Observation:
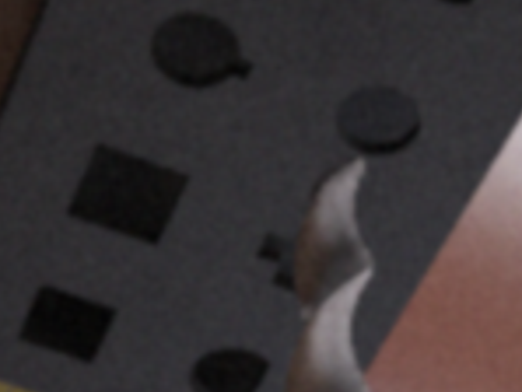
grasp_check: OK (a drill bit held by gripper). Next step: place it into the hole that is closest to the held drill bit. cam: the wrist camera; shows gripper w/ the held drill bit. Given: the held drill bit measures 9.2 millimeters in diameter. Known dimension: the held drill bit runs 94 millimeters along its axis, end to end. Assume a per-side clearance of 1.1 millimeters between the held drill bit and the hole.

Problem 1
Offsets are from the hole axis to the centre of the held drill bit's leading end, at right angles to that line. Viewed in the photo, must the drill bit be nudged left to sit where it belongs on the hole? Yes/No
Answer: No

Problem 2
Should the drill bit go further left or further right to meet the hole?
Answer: right

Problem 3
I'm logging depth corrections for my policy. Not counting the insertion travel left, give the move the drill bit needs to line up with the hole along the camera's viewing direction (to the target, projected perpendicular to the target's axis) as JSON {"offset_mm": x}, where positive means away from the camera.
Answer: {"offset_mm": 2.0}
